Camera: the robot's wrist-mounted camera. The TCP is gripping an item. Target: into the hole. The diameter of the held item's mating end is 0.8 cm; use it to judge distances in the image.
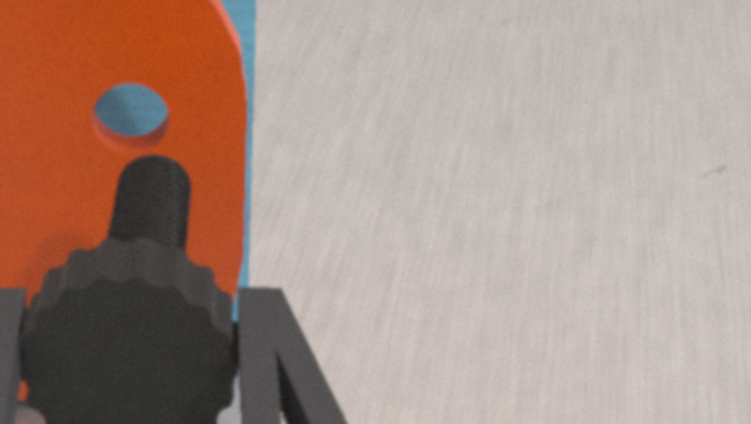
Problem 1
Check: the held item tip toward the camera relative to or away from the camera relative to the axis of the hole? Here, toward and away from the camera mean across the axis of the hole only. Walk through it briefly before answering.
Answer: Leading end at (154, 186), hole at (130, 119)
Gap along the axis ≈ 12.4 mm
Pushed straight in, it lands at (156, 135)
Its miss has a component of 15.2 px away from the camera
Scale that way ≈ 8.31 px/mm
Offset = 15.2 / 8.31 = 1.8 mm
=> away
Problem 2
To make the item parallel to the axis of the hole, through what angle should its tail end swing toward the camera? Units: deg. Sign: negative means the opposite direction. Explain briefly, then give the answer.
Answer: If it were straight, the item would be seen about 26° from end-on
It's seen about 28° from end-on
Its tail end leans 28 - 26 = 2° away from the camera, so its leading end points toward the camera
=> 2
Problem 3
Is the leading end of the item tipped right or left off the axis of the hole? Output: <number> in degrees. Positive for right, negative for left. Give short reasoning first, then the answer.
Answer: Leading end at (154, 186)
30 mm back along its center line: (131, 342)
If it were straight, that would be at (148, 336)
The difference has a component of 17.4 px left
At about 11.27 px/mm, that's 17.4 / 11.27 = 1.5 mm
Its tail end leans asin(1.5 / 30) = 3° that way, so its leading end points right
=> 3
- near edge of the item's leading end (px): (156, 153)
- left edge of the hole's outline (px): (91, 117)
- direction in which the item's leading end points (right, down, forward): [0.09, -0.42, 0.90]
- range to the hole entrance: 20.3 cm
